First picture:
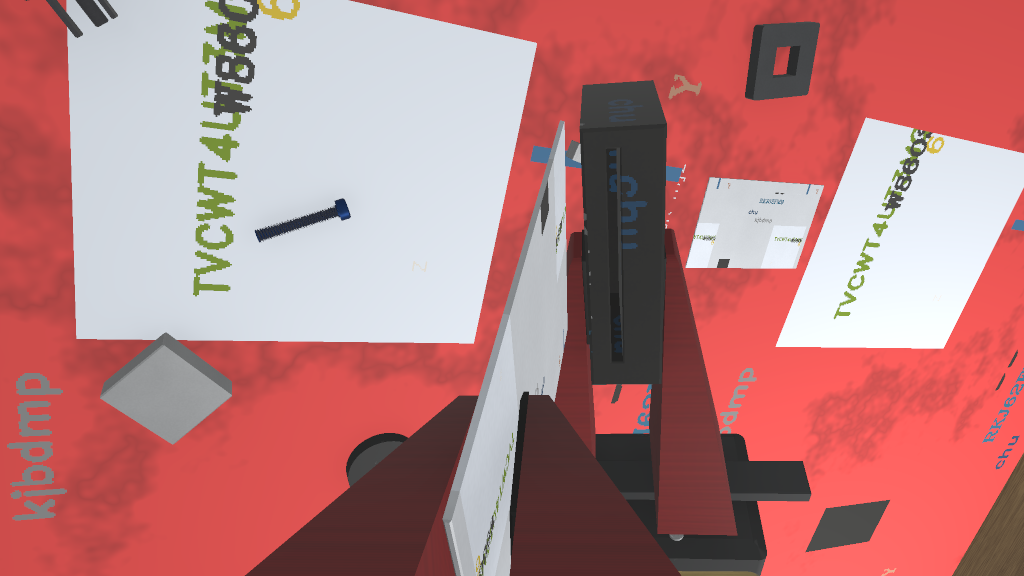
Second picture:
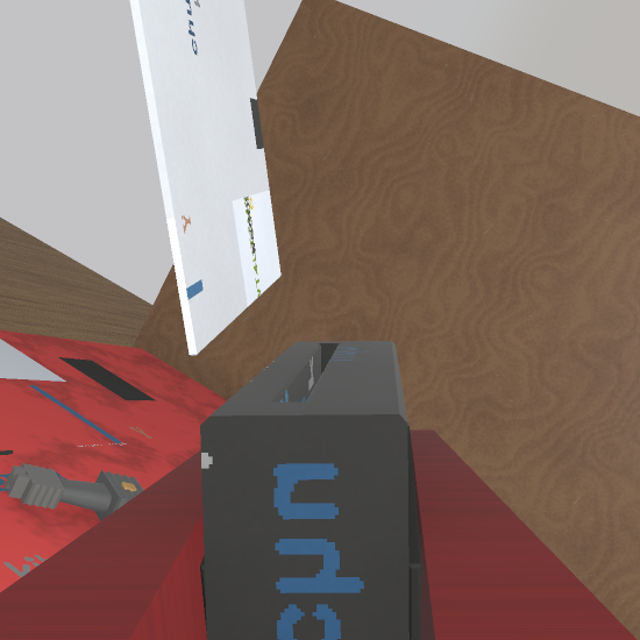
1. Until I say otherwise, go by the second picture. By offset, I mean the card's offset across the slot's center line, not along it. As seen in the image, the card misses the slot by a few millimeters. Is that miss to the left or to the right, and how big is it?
To the left, 9.3 mm
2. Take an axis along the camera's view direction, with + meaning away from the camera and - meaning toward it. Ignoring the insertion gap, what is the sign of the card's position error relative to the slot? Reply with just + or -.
+
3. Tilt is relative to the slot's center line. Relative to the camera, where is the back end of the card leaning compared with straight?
Toward the camera
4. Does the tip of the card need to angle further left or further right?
Further left
